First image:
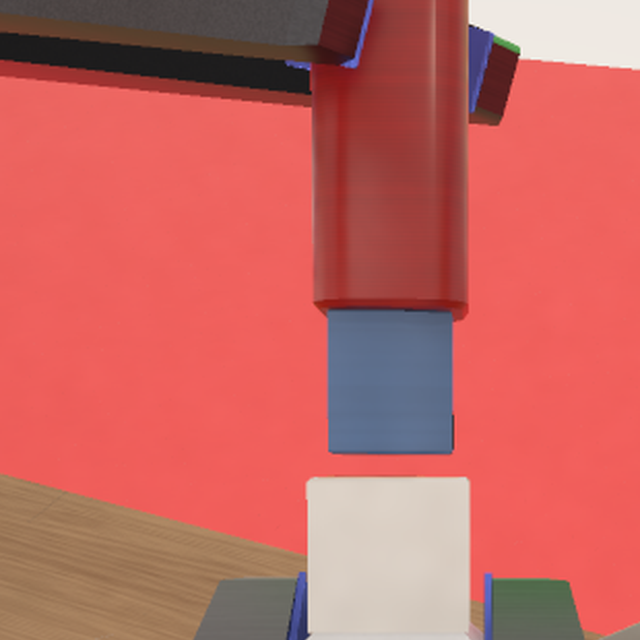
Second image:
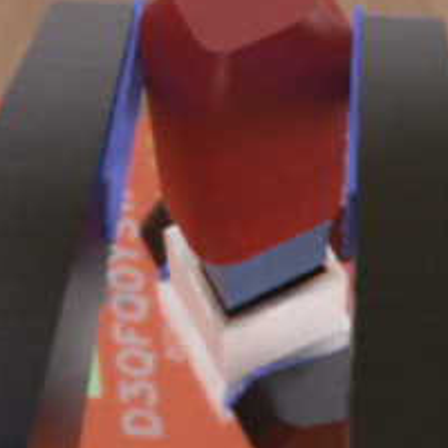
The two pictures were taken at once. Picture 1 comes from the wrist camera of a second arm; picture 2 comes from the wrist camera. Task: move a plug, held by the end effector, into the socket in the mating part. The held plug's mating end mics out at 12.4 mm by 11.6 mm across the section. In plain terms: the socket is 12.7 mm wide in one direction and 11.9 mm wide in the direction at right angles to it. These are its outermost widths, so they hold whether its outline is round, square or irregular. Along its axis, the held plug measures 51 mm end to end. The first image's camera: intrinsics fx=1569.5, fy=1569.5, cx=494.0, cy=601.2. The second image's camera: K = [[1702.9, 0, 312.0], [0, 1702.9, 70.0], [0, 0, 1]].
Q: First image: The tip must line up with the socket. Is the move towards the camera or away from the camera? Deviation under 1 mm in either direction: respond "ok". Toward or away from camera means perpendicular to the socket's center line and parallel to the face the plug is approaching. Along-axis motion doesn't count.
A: ok
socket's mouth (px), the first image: (392, 477)
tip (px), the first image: (393, 454)
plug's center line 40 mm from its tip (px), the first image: (392, 35)
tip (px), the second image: (253, 244)
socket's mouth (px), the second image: (254, 253)
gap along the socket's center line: 2.2 mm
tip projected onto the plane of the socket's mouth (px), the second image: (253, 253)
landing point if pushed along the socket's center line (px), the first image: (393, 477)
